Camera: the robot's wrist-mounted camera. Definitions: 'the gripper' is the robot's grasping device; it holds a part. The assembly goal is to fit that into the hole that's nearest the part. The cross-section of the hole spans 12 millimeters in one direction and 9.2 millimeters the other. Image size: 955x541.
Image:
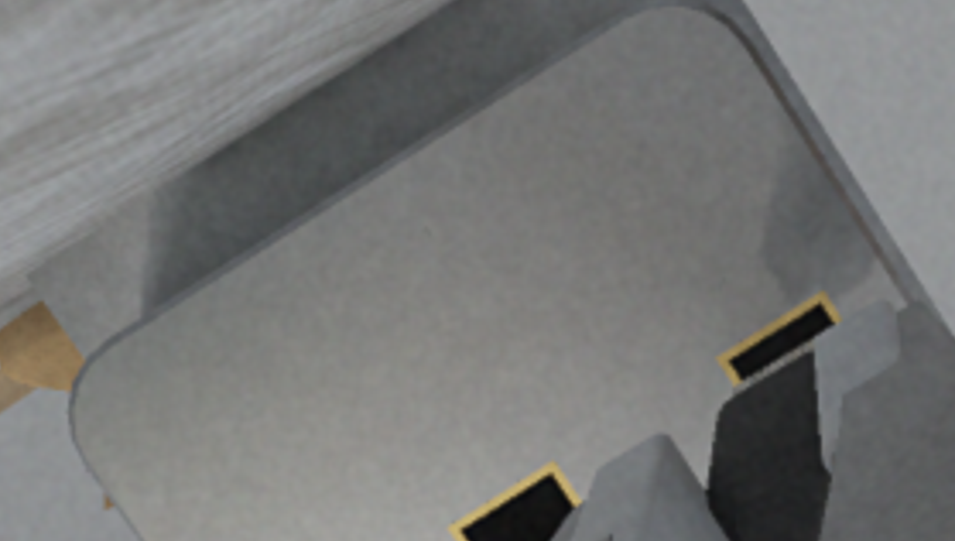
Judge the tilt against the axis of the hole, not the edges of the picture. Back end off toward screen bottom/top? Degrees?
Toward screen bottom, 2.0°
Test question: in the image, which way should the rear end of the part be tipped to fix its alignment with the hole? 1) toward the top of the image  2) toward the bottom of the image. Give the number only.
1
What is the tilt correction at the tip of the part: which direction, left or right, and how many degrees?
Left, 3.1°
